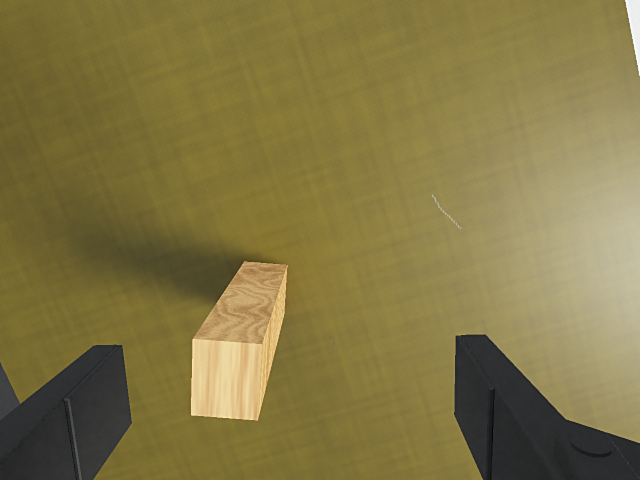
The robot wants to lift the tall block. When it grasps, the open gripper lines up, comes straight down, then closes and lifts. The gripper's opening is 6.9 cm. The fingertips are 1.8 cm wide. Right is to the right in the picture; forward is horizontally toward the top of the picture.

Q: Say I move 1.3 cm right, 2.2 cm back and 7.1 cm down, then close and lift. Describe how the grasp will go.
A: A finger hits the tall block on the way in.
